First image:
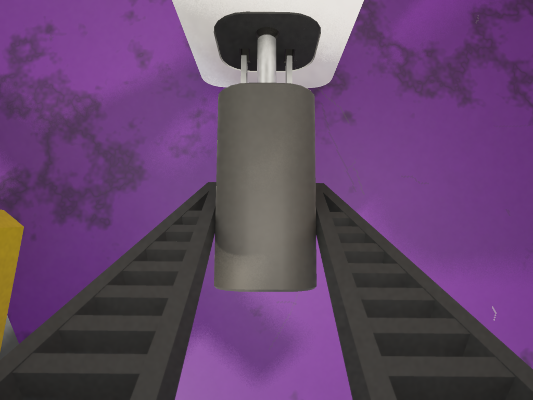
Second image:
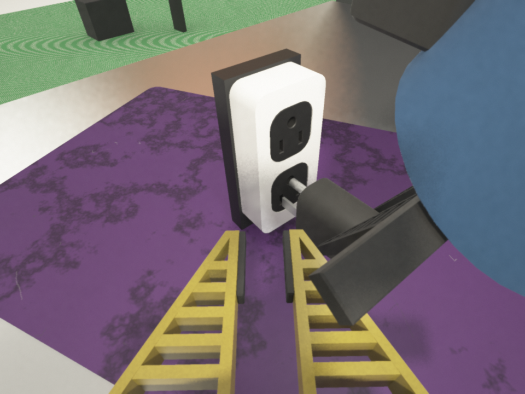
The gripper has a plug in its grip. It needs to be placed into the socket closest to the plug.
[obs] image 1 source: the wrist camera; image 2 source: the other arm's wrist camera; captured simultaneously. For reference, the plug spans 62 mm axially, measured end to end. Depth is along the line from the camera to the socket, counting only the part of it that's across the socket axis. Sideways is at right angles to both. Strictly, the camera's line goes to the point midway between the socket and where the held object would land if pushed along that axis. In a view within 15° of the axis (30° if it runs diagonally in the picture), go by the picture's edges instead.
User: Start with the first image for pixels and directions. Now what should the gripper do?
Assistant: It's lined up and straight, so guide it straight in.
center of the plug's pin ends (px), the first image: (266, 50)
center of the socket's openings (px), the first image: (267, 46)
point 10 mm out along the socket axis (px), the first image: (266, 81)
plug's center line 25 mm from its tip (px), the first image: (266, 139)
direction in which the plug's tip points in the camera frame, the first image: [0.01, -0.99, 0.12]
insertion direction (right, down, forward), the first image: [0.01, -0.99, 0.12]
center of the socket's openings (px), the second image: (290, 188)
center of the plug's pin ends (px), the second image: (291, 189)
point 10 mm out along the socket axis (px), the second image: (302, 197)
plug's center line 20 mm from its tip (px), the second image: (316, 208)
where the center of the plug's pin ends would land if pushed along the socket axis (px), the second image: (290, 188)
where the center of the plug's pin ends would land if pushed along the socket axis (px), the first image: (266, 46)
